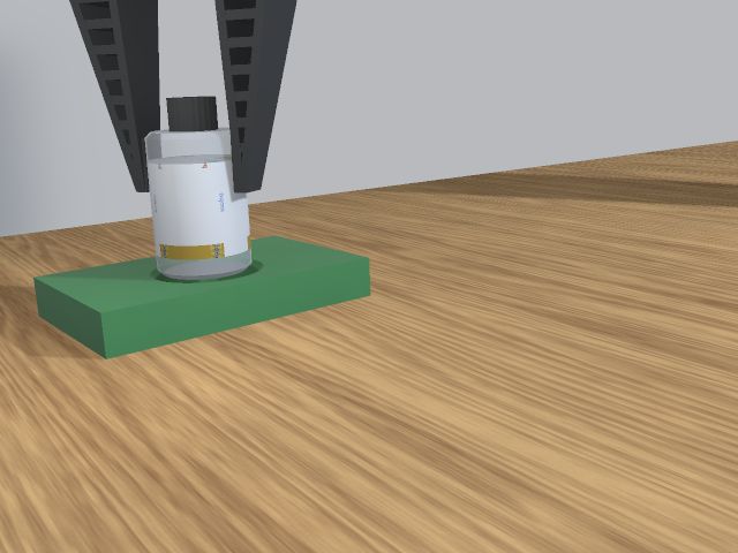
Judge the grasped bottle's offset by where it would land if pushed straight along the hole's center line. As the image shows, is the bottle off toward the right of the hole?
No
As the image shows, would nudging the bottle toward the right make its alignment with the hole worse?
No
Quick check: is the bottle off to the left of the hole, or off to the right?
It's off to the left.
